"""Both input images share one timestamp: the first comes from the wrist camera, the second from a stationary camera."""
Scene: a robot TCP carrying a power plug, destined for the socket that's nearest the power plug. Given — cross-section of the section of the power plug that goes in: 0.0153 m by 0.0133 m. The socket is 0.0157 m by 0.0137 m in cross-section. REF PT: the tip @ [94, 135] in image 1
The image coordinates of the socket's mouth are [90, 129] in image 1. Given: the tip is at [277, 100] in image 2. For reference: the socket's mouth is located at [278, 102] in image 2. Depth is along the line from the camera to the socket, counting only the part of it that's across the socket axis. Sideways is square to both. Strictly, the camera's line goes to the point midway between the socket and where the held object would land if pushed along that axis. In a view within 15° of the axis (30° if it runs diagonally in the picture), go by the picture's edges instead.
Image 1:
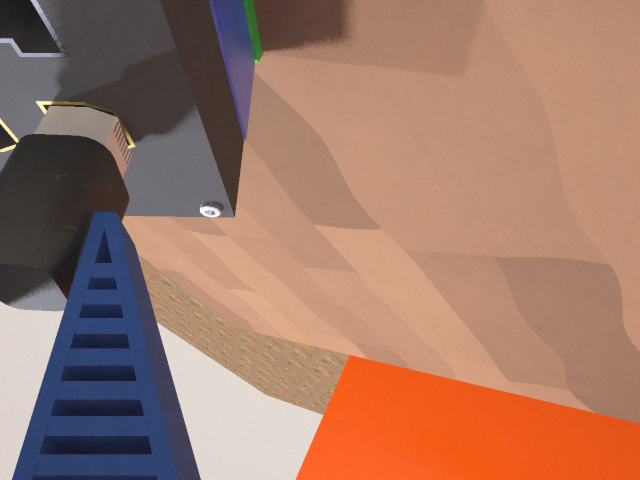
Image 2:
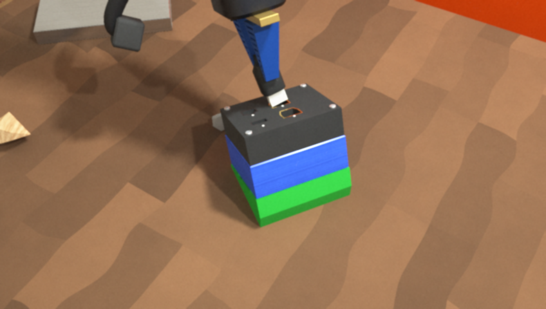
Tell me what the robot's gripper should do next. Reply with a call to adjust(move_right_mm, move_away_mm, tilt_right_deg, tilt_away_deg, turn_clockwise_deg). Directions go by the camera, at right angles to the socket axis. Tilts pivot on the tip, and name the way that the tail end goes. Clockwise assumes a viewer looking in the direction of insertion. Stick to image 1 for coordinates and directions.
adjust(-1.0, 0.7, 6, 10, -2)
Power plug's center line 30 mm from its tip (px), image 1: [43, 246]
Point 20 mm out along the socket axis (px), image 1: [68, 209]
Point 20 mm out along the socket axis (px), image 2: [275, 81]
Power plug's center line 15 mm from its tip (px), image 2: [271, 86]
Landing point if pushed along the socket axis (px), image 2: [277, 102]
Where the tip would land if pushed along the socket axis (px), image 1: [96, 128]

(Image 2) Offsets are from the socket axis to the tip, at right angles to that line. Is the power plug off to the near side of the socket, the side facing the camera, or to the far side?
far

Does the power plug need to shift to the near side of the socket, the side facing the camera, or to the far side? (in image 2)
near

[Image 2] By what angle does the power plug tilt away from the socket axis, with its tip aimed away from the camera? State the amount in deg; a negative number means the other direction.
4.2
